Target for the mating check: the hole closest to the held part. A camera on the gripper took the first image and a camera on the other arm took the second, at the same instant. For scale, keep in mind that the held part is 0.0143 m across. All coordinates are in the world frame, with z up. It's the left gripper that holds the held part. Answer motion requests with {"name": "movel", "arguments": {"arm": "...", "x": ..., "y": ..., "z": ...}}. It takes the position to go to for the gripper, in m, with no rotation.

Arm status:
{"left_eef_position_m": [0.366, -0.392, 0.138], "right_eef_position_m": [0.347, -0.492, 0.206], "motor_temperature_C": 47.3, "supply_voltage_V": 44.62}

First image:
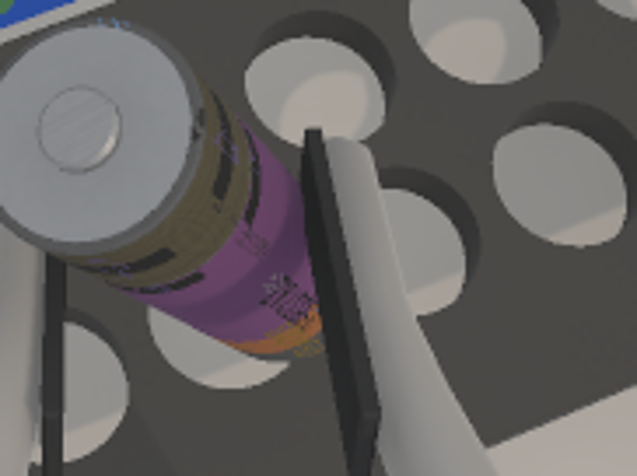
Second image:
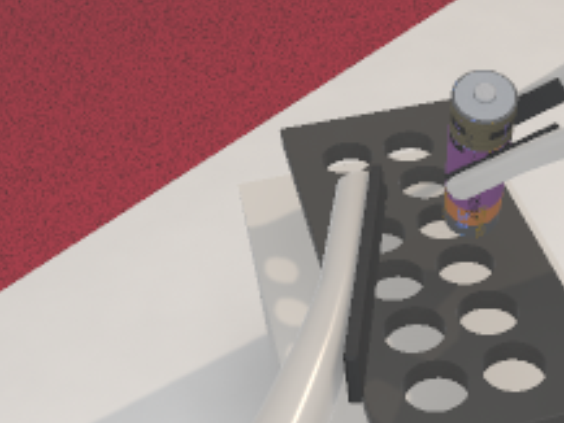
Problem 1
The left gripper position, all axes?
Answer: [0.366, -0.392, 0.138]

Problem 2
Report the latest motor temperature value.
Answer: 47.3 C
